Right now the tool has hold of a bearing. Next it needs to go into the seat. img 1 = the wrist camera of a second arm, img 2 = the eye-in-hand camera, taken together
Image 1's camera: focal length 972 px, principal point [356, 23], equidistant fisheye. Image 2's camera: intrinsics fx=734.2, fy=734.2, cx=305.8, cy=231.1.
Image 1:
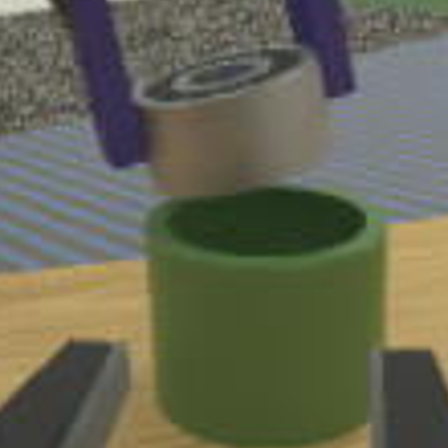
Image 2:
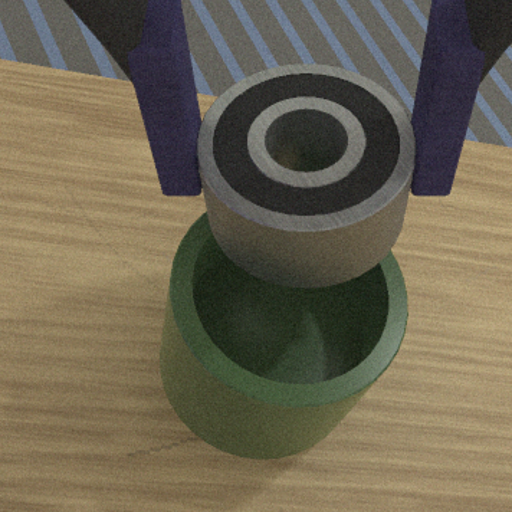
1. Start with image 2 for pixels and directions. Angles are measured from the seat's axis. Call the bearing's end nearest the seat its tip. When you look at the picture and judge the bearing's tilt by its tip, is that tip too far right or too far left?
The tip is too far right.
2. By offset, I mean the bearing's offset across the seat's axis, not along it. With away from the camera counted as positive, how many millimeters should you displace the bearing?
-14.4 mm
